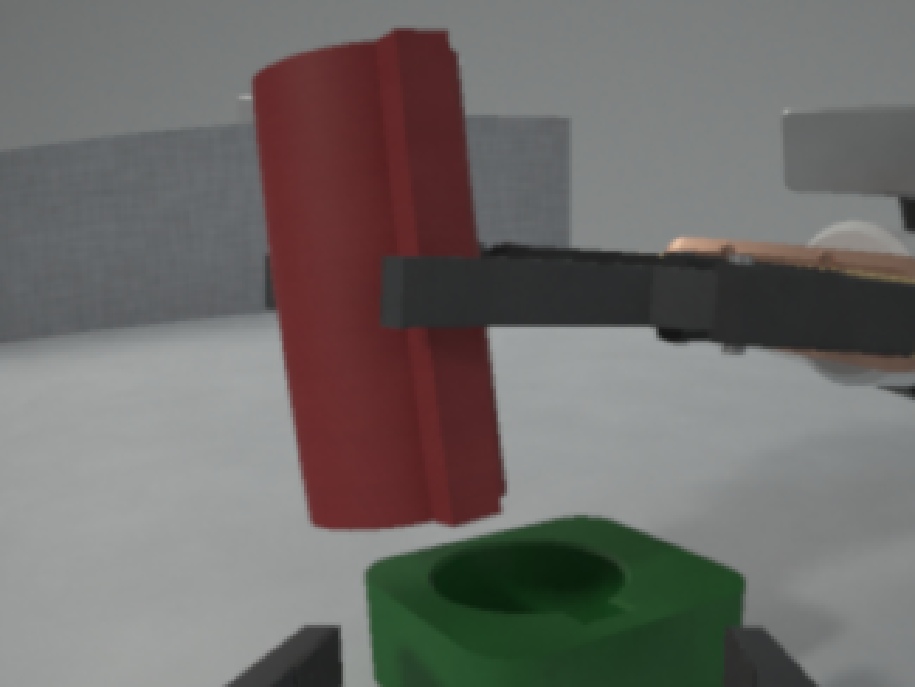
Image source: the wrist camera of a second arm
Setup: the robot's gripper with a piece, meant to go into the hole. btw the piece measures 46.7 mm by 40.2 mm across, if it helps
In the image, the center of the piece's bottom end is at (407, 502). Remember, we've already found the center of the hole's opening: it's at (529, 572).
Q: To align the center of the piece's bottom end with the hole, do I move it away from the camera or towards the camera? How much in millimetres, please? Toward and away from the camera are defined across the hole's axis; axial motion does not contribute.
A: away, 2.1 mm

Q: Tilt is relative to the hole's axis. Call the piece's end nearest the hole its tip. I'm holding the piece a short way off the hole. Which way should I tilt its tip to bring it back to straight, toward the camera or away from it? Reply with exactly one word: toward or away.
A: away

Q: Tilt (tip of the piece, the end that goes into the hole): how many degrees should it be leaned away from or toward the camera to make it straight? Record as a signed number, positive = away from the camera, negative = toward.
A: 4.4°

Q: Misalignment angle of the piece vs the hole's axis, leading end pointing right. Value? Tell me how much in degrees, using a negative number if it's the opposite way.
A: 5.5

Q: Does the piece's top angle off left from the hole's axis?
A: yes

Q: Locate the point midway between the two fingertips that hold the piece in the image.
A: (322, 285)

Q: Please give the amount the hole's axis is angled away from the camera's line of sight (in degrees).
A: 68.5°

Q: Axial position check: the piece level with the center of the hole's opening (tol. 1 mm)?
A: no

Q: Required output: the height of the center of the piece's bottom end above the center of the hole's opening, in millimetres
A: 16.8 mm

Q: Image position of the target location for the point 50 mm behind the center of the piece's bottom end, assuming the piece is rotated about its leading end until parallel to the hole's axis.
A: (398, 250)

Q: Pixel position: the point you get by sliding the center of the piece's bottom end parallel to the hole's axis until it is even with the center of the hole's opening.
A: (412, 581)
